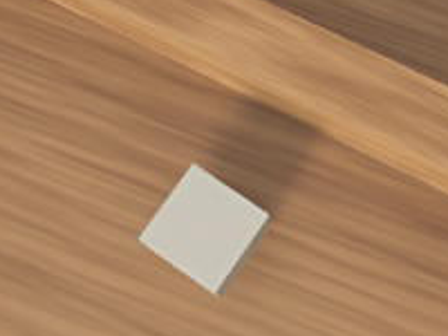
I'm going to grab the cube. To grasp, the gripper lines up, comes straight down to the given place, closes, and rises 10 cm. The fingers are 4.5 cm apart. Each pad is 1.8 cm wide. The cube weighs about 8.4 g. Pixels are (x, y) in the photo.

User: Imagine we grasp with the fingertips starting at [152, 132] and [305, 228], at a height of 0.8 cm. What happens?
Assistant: It's held firmly, and lifts cleanly.
